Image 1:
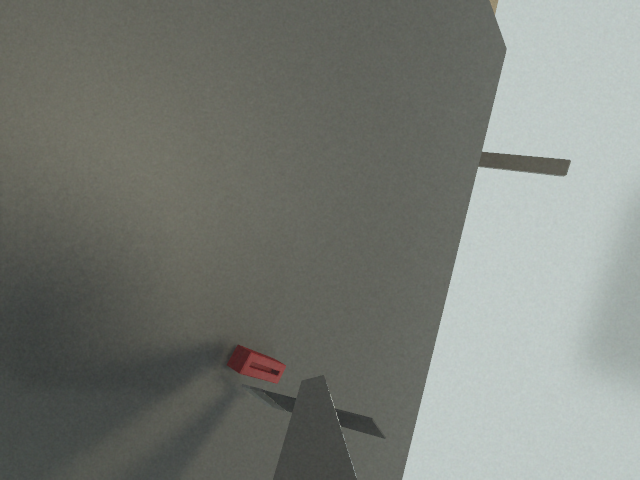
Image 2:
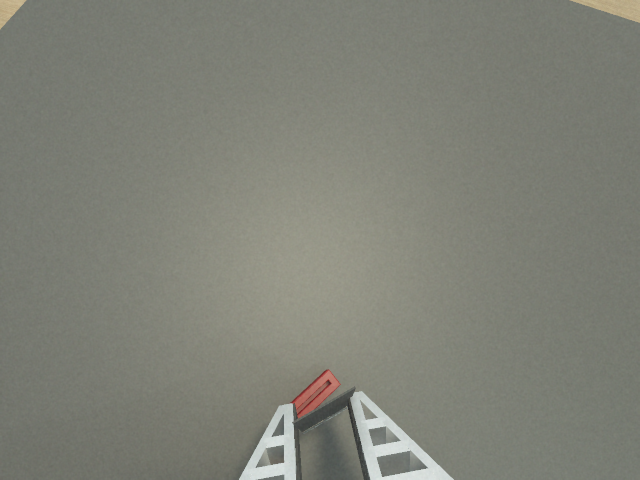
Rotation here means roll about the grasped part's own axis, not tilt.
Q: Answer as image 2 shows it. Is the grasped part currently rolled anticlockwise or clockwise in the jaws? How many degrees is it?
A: 18 degrees anticlockwise
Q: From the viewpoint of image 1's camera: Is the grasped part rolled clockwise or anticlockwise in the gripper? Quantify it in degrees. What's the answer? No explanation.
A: 18 degrees anticlockwise
